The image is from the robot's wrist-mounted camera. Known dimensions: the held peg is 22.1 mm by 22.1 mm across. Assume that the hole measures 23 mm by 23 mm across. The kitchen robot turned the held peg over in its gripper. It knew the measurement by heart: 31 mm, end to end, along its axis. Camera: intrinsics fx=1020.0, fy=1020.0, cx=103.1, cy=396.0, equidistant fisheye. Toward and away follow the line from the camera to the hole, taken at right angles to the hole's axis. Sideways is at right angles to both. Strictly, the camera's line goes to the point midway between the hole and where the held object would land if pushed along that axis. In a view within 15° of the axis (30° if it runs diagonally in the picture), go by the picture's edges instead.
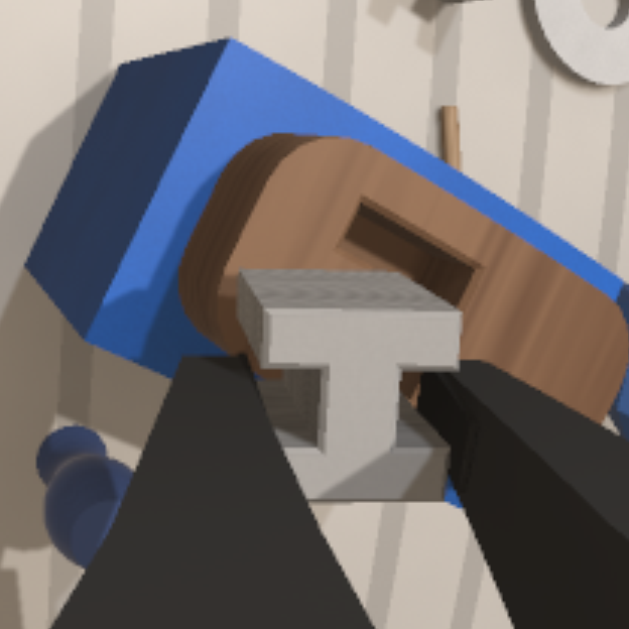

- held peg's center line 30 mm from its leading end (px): (357, 407)
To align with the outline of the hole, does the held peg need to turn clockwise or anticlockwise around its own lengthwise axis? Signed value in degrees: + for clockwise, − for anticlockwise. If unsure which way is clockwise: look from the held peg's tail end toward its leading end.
26
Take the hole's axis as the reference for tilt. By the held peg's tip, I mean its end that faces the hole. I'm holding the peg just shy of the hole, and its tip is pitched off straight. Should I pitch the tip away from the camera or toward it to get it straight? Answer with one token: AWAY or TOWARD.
TOWARD
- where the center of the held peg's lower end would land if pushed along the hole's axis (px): (291, 334)
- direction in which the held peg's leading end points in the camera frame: [0.04, -0.26, 0.96]
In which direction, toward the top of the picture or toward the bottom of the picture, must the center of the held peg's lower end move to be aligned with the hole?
up
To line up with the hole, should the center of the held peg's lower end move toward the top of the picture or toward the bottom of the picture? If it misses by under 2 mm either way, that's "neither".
up
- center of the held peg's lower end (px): (314, 347)
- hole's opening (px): (390, 305)
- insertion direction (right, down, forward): [-0.19, -0.26, 0.95]
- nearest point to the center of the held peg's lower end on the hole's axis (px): (417, 316)
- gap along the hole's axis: 8.9 mm
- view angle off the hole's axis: 29°
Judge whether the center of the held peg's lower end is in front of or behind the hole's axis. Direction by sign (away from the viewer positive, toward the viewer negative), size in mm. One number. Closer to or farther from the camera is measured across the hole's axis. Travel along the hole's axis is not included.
-12.8
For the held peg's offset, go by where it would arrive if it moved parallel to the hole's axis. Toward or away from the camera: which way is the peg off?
Toward the camera
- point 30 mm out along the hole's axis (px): (495, 349)
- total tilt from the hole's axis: 13°
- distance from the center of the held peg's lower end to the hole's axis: 16.5 mm
